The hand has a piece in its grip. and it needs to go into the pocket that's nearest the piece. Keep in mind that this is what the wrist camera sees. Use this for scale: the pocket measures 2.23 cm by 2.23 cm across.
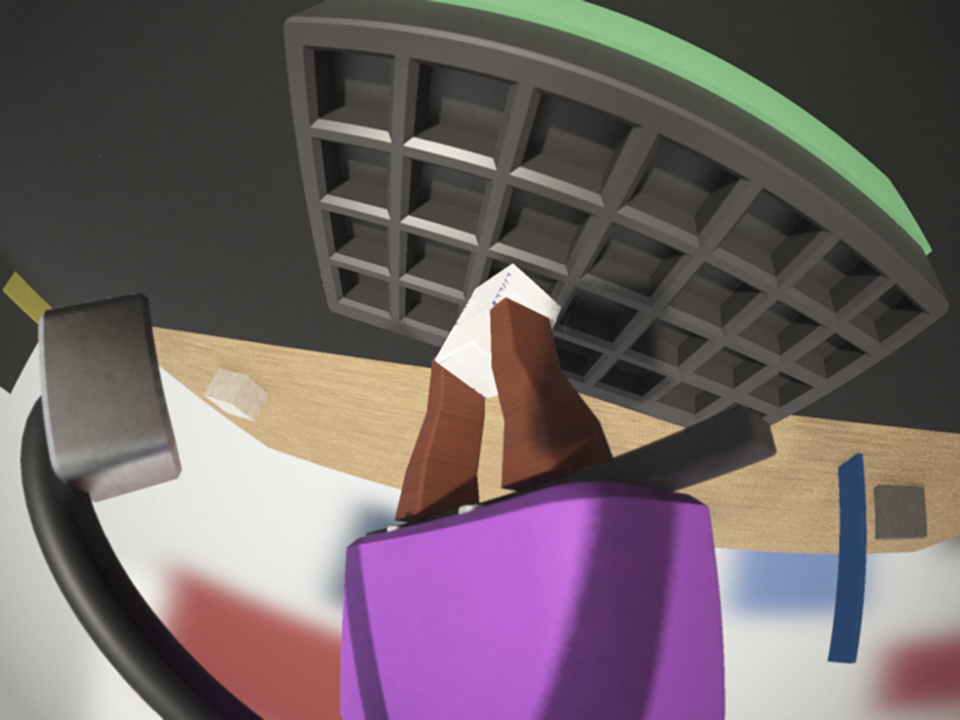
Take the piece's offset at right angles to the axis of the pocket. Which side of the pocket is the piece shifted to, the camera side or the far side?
The camera side, 4.7 mm.
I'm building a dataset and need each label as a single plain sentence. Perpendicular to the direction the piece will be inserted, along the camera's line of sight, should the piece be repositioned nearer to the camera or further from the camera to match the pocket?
It should be repositioned further from the camera.
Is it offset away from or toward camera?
Toward
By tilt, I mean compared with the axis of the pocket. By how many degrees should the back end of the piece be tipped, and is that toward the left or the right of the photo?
8°, toward the right.
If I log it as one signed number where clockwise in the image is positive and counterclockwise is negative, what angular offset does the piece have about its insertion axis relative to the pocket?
26°
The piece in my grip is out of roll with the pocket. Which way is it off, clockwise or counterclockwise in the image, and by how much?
Clockwise, by 26°.
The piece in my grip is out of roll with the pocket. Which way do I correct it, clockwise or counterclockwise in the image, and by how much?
Counterclockwise, by 26°.
